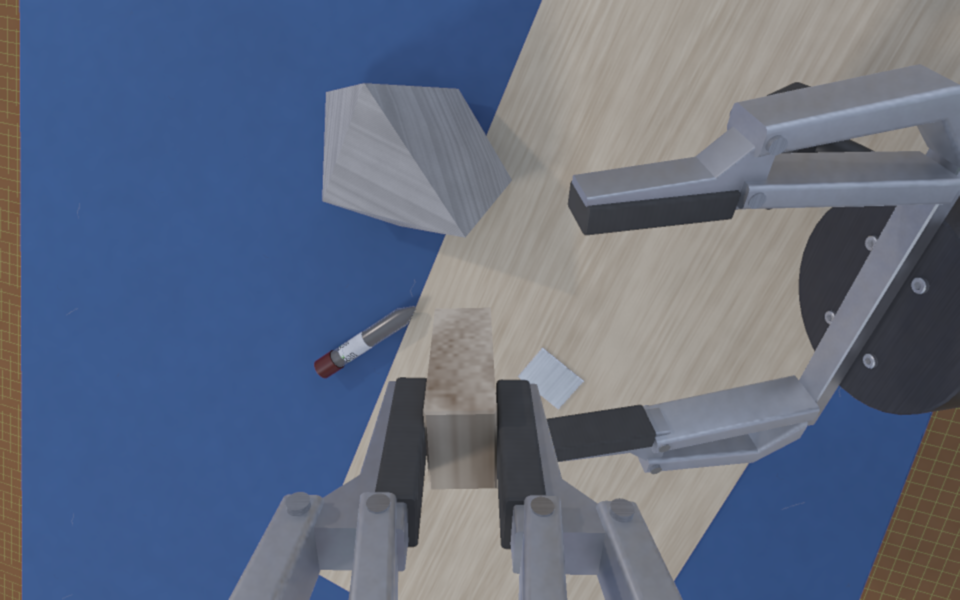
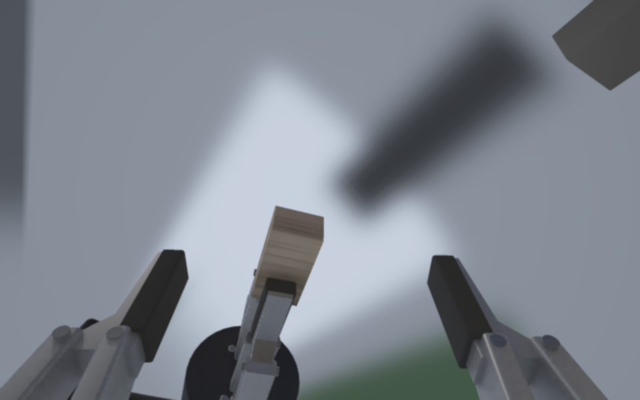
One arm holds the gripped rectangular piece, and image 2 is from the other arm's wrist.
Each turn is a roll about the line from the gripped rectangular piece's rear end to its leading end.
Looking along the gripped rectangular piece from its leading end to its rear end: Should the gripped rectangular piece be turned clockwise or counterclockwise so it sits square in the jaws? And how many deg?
3 deg counterclockwise
